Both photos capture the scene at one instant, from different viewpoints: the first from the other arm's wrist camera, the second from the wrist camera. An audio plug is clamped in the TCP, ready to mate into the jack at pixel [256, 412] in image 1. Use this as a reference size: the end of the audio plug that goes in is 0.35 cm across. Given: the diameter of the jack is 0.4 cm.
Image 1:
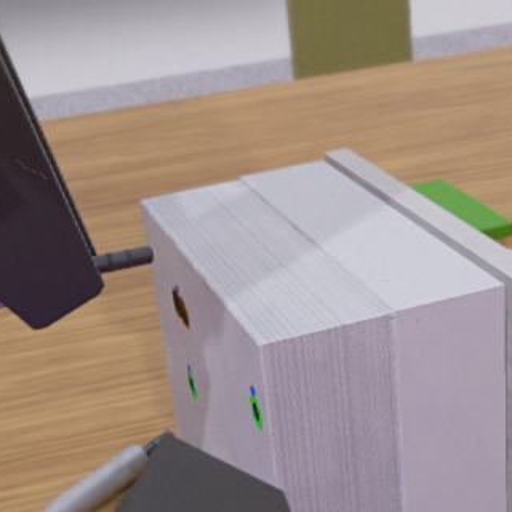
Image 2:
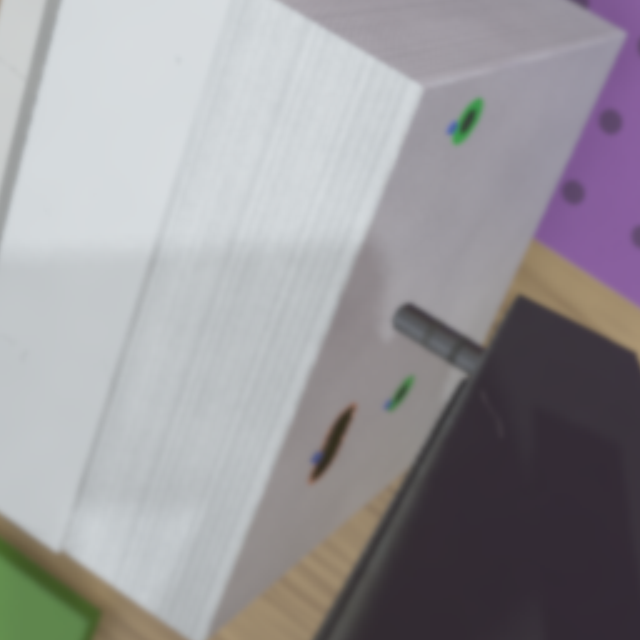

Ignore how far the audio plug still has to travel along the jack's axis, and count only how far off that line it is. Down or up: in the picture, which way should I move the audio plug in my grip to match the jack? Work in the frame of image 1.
down

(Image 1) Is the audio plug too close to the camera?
Yes.

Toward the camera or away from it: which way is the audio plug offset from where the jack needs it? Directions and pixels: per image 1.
Toward
